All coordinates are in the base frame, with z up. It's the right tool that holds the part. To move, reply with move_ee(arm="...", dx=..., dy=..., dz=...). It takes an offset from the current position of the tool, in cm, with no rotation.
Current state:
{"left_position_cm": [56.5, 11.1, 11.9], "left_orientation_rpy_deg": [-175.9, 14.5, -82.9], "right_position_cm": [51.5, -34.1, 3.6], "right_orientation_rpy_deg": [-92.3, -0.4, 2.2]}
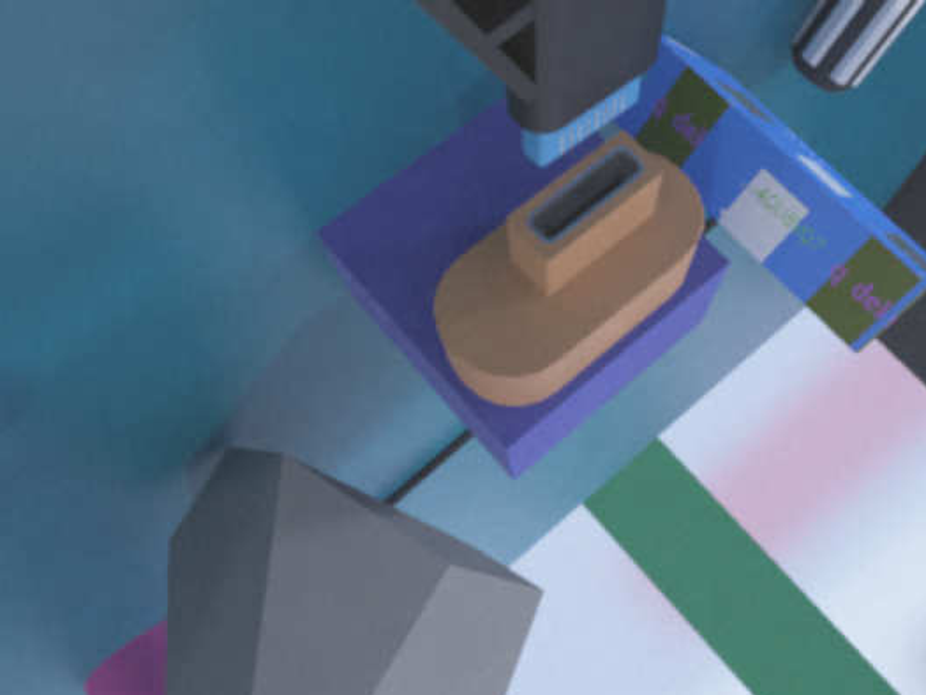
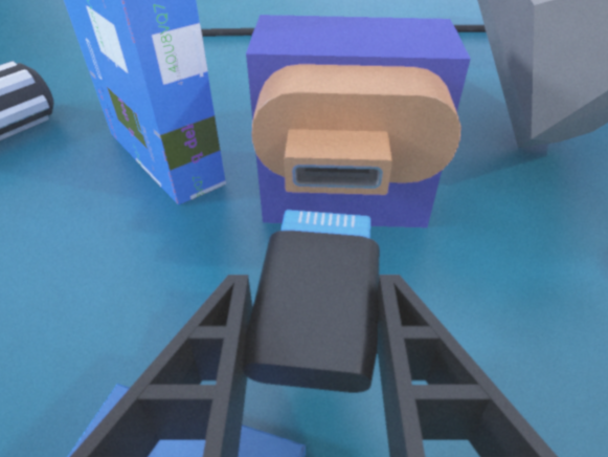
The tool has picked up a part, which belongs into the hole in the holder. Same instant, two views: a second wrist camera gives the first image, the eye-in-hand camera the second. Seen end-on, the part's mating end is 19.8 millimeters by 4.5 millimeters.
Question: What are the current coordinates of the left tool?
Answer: [56.5, 11.1, 11.9]
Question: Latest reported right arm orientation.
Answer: [-92.3, -0.4, 2.2]
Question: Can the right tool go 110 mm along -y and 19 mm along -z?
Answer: move_ee(arm="right", dx=0.0, dy=-11.0, dz=-1.9)
